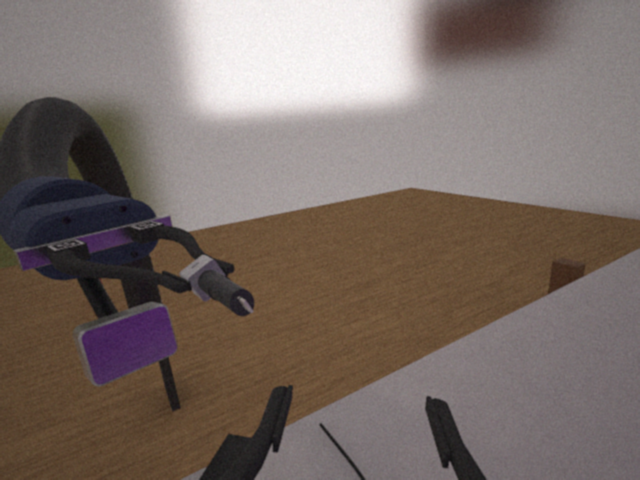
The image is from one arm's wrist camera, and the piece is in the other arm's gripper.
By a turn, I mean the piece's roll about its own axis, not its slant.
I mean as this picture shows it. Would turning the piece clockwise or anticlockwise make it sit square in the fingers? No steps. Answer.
Clockwise
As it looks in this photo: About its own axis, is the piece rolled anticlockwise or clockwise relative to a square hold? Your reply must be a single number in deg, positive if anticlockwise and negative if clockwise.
24
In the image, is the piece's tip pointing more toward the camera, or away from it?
Toward
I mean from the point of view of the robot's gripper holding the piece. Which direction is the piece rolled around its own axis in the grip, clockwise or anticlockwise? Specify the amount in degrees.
24° clockwise
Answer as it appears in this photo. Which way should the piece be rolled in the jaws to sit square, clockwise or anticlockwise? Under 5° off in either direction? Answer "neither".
Clockwise
